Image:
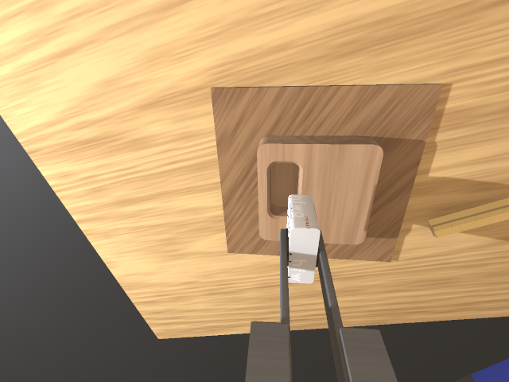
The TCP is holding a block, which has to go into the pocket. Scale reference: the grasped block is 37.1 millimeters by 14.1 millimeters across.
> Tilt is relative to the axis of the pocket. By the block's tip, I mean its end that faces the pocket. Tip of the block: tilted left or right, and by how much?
Left by 2°
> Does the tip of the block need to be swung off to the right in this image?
Yes.
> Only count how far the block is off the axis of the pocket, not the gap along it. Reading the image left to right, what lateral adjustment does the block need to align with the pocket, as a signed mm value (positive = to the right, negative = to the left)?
-9.2 mm
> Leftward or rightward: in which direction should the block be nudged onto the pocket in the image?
Leftward
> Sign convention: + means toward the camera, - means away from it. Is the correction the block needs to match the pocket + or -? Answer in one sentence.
The correction is +.
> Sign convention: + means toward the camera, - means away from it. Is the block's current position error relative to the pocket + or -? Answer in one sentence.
The error is -.
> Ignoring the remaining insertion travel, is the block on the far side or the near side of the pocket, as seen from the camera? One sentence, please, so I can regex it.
It is on the far side.
